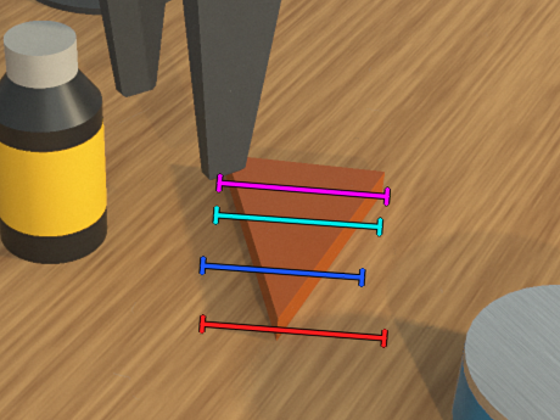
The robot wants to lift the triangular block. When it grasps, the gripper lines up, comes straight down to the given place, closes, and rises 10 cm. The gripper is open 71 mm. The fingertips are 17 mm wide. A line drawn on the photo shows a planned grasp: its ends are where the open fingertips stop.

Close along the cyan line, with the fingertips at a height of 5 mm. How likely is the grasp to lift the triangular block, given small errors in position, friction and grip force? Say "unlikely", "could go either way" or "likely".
likely
